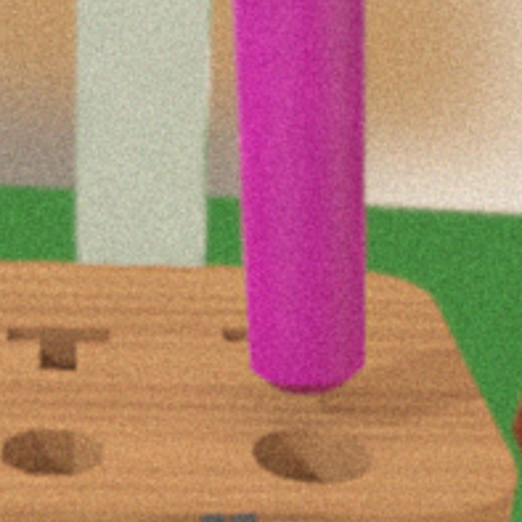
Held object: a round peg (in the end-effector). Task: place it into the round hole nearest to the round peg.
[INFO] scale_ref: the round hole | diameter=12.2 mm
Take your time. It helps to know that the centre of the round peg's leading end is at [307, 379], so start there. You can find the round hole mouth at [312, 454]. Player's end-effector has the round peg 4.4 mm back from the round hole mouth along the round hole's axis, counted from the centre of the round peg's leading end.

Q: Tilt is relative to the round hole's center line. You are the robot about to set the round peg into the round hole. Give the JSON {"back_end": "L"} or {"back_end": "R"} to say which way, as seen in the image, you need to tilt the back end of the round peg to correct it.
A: {"back_end": "R"}
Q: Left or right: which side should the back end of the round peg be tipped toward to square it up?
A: Right
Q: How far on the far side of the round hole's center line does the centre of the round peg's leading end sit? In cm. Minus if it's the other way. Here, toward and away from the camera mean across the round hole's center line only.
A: 0.80
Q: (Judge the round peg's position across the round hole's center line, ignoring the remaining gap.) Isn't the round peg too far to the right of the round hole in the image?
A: No
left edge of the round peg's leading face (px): [269, 379]
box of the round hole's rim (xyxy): [251, 427, 374, 483]
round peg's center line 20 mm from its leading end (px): [303, 184]
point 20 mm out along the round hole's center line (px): [330, 260]
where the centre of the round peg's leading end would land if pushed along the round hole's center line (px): [304, 418]
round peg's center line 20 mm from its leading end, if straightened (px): [324, 185]
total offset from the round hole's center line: 0.81 cm
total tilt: 5.8°
